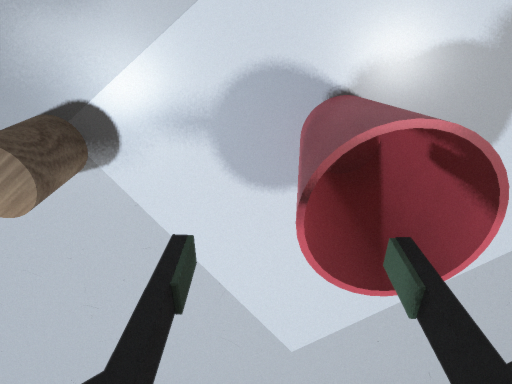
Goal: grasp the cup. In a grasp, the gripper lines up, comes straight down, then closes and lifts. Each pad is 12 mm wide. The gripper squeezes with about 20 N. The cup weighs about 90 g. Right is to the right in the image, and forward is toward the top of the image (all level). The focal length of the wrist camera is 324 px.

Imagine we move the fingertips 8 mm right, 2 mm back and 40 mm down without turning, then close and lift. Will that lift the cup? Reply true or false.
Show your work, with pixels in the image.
Open fingertips: (228, 199) and (372, 201)
Their height above the table: 98 mm
Way in: clear.
The fingers overlap it by 15 mm from their tips.
Width at the pads: 5 mm
Once gripped, the pads press on it about 5° from head-on.
Weight: about 90 g
Center of mass: (361, 166), 41 mm horizontally from the middle of where it's gripped
The pads can hold that.
Answer: true

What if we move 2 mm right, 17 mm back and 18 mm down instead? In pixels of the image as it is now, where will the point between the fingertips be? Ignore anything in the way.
(289, 255)

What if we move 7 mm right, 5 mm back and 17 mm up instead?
(316, 296)

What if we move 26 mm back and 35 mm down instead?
(282, 248)

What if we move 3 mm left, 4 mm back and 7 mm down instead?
(279, 247)
